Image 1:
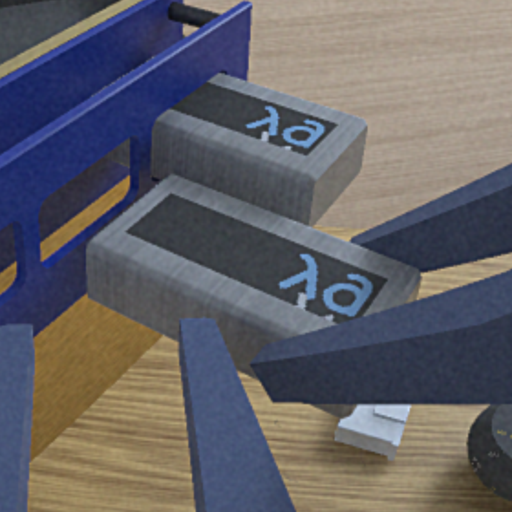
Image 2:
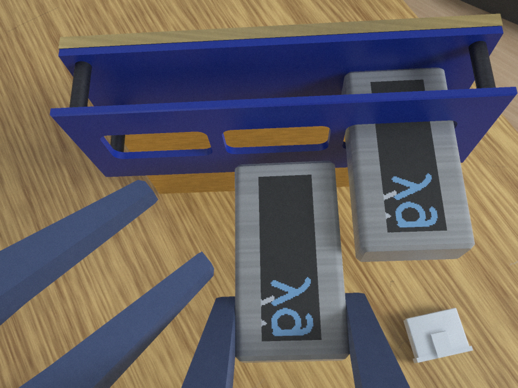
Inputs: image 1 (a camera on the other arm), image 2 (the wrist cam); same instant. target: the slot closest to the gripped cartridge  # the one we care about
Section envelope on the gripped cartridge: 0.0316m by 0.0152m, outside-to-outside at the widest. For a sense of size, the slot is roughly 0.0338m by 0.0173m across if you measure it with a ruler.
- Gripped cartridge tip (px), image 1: (128, 233)
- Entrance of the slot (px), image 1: (92, 199)
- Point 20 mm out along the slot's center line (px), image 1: (173, 233)
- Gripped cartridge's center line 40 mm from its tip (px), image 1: (297, 306)
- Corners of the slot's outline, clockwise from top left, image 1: (37, 203), (139, 130), (139, 196), (42, 273)
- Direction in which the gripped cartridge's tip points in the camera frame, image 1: [-0.77, -0.30, 0.56]
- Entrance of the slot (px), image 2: (276, 140)
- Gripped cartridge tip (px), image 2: (284, 170)
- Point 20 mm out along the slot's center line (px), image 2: (278, 199)
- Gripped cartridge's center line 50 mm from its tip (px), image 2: (291, 327)
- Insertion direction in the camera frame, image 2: [-0.02, -0.94, 0.35]
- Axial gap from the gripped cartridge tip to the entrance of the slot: 8 mm
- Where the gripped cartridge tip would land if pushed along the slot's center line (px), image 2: (283, 149)
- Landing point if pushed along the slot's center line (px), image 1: (99, 220)

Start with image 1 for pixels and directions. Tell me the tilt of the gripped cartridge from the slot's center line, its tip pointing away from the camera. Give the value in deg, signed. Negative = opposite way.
0.0

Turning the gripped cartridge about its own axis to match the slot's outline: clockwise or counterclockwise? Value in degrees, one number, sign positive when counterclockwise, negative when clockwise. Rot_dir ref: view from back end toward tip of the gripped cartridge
-0.4

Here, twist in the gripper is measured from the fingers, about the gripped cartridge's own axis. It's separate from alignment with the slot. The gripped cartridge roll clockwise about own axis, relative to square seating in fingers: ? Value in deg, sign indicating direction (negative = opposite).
0.0

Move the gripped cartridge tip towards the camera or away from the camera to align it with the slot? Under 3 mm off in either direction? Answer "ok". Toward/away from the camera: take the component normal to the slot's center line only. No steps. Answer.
Towards

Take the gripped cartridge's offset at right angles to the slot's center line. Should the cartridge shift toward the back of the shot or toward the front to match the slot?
Toward the front

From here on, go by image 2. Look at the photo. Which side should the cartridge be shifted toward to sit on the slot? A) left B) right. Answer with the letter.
A
